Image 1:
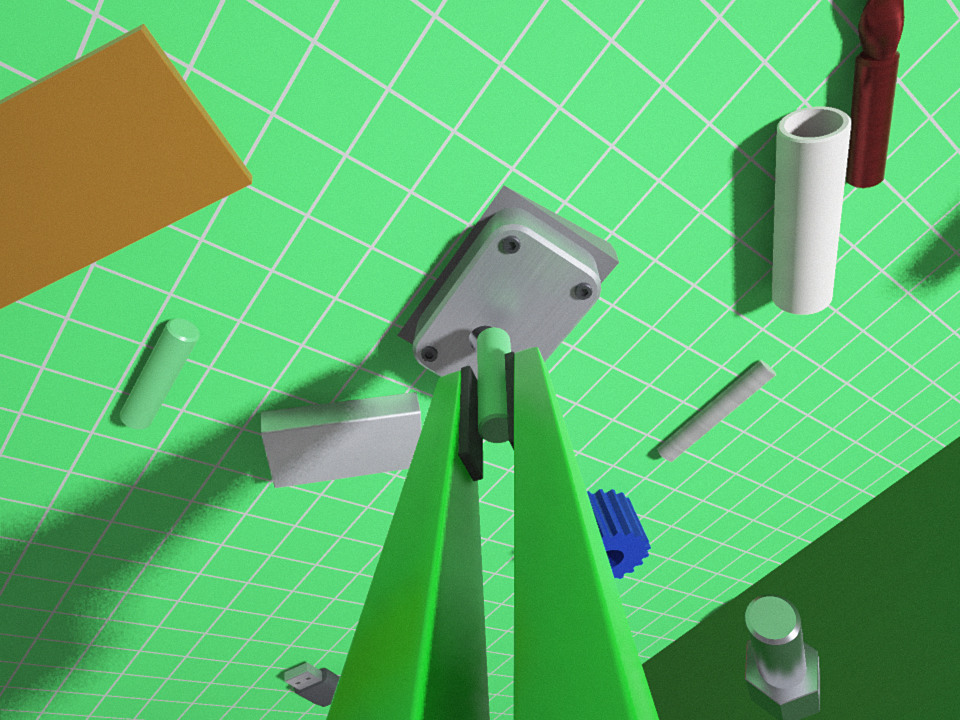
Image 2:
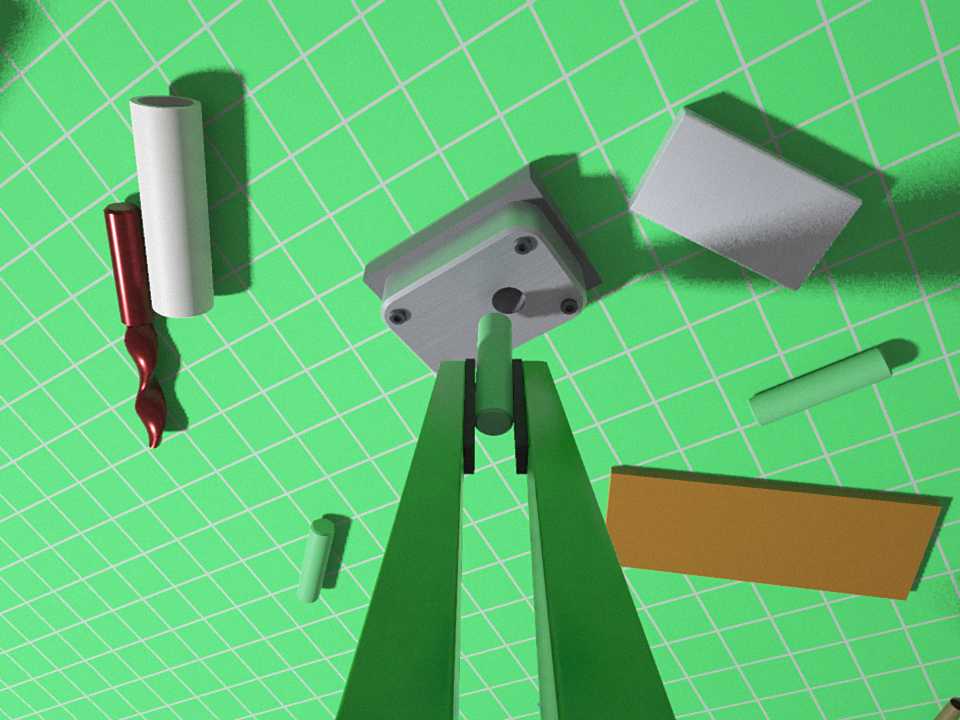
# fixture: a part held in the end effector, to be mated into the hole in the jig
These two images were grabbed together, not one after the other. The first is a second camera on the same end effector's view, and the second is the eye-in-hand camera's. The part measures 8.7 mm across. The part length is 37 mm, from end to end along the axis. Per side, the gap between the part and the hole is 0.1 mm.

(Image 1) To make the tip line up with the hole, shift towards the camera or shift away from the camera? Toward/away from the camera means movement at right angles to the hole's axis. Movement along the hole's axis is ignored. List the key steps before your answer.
Image 1: tip at (493, 340), hole at (485, 339)
Image 2: tip at (495, 324), hole at (508, 300)
Let g be the gap along the axis, d the offset away from image 1's camera, and s the offset to the right in image 1
s ≈ 2.2 mm
In image 1 it looks 0.0 mm out along the axis: 0.51 g + 0.86 d - 0.01 s = 0.0
In image 2 it looks 5.9 mm out along the axis: 0.61 g - 0.71 d - 0.36 s = 5.9
Solving: g = 6.5 mm, d = -3.8 mm
So: Away
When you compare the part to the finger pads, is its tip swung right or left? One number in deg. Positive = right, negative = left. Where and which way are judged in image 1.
-2
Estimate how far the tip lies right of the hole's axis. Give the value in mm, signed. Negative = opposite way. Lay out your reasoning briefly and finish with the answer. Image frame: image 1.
Tip at (493, 340), hole at (485, 339)
Gap along the axis ≈ 6.6 mm
Pushed straight in, it lands at (493, 327)
Its miss has a component of 8.2 px right
Scale that way ≈ 3.69 px/mm
Offset = 8.2 / 3.69 = 2.2 mm
So: 2.2
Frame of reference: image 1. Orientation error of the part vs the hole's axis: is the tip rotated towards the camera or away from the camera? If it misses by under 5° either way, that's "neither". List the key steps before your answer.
Tip at (493, 340)
30 mm back along its center line: (496, 411)
If it were straight, that would be at (491, 407)
The difference has a component of 3.9 px away from the camera
At about 3.57 px/mm, that's 3.9 / 3.57 = 1.1 mm
Its back end leans asin(1.1 / 30) = 2° that way, so its tip points towards the camera
So: neither
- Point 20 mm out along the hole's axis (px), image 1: (483, 380)
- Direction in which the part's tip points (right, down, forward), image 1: [-0.01, -0.56, 0.83]
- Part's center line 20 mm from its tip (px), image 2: (494, 374)
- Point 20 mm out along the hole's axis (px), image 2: (511, 351)
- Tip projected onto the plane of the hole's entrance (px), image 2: (494, 308)
